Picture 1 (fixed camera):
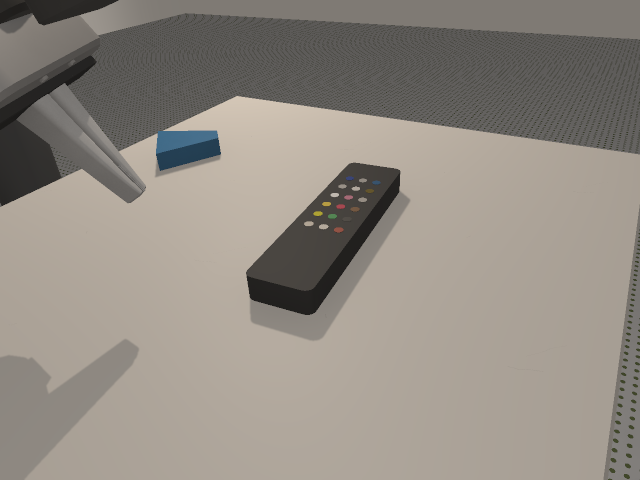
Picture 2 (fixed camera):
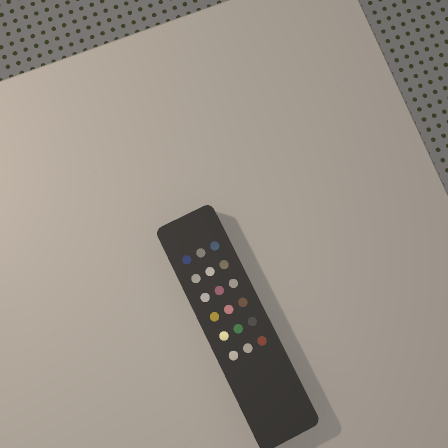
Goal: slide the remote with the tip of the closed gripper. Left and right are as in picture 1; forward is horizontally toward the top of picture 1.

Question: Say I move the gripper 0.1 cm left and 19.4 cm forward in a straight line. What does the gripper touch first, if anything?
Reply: Nothing
